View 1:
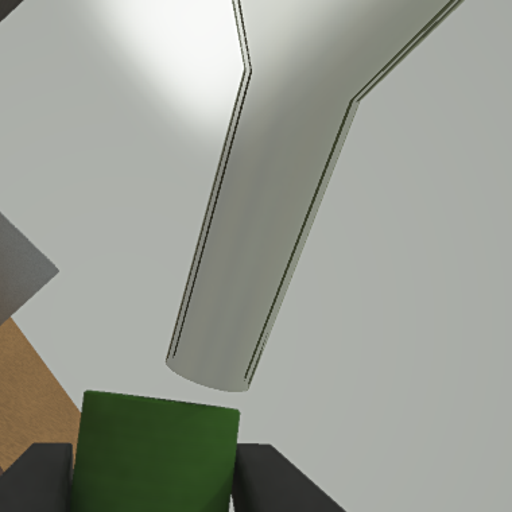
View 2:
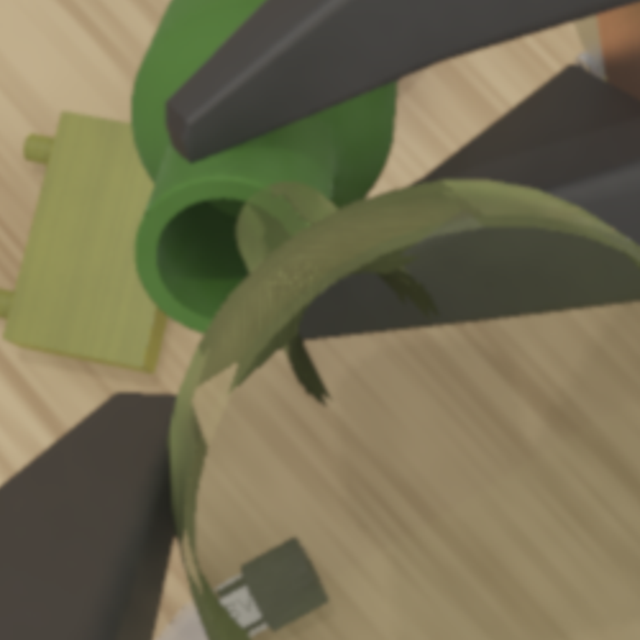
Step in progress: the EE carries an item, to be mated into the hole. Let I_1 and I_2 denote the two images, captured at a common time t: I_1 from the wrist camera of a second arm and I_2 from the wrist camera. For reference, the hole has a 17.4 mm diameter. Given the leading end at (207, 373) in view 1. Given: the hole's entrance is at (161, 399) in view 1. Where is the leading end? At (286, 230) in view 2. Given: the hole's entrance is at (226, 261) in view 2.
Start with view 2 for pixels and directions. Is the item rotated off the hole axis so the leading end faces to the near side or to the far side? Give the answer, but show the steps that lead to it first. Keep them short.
Leading end at (286, 230)
50 mm back along its center line: (396, 382)
If it were straight, that would be at (234, 502)
The difference has a component of 128.1 px to the near side
At about 9.4 px/mm, that's 128.1 / 9.4 = 13.6 mm
Its back end leans asin(13.6 / 50) = 16° that way, so its leading end points to the far side
=> far side
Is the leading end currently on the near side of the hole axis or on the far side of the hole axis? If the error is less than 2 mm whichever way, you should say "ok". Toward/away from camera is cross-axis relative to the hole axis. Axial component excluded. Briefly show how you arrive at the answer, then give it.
View 2: leading end at (286, 230), hole at (226, 261)
View 1: leading end at (207, 373), hole at (161, 399)
Let g be the gap along the axis, d the offset away from view 2's camera, and s the offset to the right in view 2
s ≈ 6.1 mm
In view 2 it looks -5.2 mm out along the axis: 0.51 g + 0.86 d - 0.03 s = -5.2
In view 1 it looks 4.2 mm out along the axis: 1.0 g - 0.01 s = 4.2
Solving: g = 4.3 mm, d = -8.4 mm
=> near side
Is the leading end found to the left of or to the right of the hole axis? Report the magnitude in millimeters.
6.1 mm right
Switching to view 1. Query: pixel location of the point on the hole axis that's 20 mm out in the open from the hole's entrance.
(178, 264)
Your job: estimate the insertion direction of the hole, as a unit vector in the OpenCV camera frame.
[-0.13, 0.99, -0.08]
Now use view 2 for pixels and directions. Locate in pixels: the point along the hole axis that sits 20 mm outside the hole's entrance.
(203, 351)
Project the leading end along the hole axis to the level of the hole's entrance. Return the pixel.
(289, 212)
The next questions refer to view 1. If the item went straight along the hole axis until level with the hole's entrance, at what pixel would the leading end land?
(203, 405)
